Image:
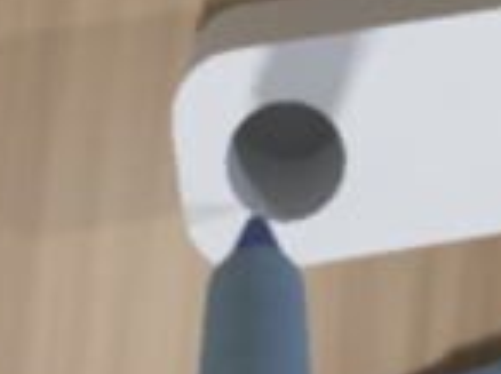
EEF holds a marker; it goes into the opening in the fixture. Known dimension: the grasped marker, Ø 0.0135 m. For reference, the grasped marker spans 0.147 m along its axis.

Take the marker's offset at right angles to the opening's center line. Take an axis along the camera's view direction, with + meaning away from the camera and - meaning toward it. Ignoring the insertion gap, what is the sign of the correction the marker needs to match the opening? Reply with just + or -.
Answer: -

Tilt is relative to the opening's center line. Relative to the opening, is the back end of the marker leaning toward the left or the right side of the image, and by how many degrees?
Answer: Toward the right side, 2 degrees

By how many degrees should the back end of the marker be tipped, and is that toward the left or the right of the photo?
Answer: 2°, toward the left.

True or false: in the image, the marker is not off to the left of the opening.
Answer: False

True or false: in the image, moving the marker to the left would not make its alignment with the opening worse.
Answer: False

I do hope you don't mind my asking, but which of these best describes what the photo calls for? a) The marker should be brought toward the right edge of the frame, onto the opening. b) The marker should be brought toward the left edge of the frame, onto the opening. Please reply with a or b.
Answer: a
